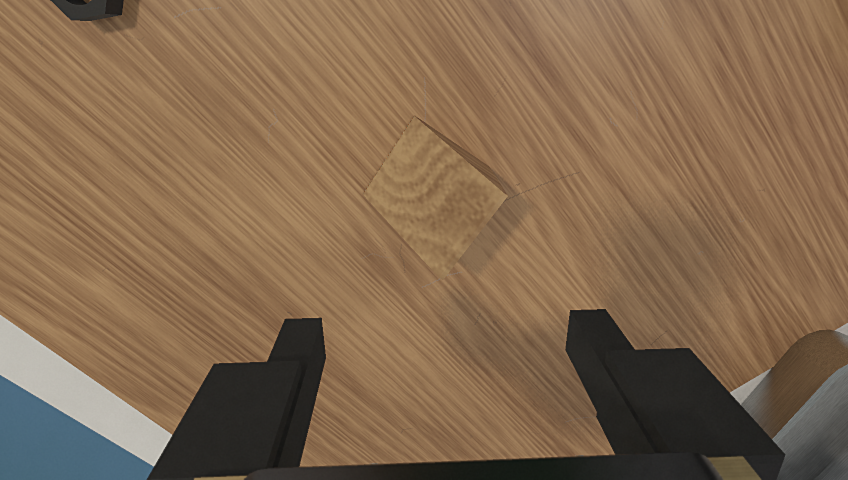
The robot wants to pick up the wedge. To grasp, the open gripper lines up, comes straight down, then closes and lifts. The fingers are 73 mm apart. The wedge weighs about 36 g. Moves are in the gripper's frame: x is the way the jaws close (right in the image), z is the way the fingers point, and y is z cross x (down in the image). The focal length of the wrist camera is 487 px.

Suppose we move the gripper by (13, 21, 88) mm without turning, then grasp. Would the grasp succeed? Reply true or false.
false

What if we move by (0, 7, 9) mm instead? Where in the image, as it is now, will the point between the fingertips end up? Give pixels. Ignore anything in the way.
(443, 334)

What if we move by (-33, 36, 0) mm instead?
(344, 428)

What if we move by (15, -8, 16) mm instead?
(488, 282)

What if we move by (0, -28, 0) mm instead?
(446, 247)

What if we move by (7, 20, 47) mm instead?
(454, 307)

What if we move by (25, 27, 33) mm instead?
(503, 340)

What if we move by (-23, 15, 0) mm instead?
(373, 375)
